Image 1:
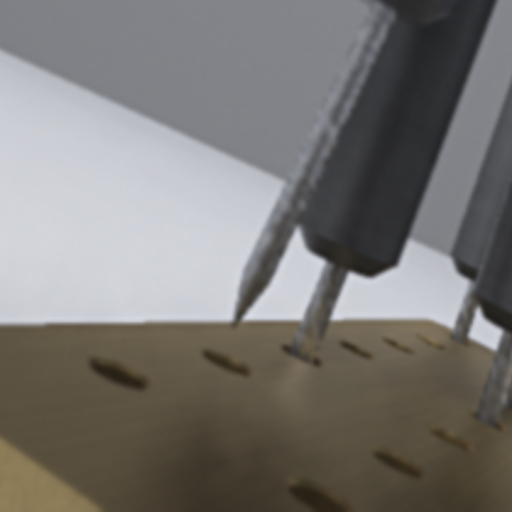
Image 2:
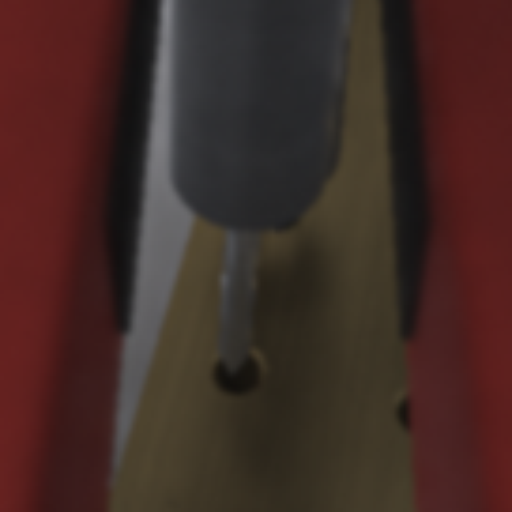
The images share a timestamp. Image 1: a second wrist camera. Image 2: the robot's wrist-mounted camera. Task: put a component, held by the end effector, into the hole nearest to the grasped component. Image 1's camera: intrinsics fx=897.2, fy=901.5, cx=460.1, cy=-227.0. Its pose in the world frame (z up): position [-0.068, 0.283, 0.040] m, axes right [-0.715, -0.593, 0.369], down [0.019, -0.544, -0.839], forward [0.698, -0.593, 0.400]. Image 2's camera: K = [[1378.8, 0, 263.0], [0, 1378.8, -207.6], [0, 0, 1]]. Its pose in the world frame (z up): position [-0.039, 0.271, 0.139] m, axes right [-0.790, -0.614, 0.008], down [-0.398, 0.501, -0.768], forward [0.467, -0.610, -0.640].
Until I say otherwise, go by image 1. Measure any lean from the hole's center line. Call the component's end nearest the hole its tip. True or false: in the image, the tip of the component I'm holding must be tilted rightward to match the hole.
True
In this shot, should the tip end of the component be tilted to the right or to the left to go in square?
It should be tilted to the right.
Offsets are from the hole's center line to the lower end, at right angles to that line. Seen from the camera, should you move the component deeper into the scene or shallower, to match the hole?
Deeper
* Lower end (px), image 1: (233, 326)
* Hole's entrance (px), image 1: (227, 362)
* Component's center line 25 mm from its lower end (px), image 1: (367, 43)
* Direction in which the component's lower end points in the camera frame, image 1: [-0.41, 0.83, -0.39]
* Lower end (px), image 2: (232, 372)
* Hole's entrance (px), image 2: (237, 369)
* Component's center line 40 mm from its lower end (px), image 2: (254, 78)
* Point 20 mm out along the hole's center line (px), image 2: (236, 242)
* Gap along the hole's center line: 2.7 mm
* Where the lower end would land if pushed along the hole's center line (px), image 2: (232, 387)
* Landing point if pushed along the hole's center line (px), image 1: (217, 363)
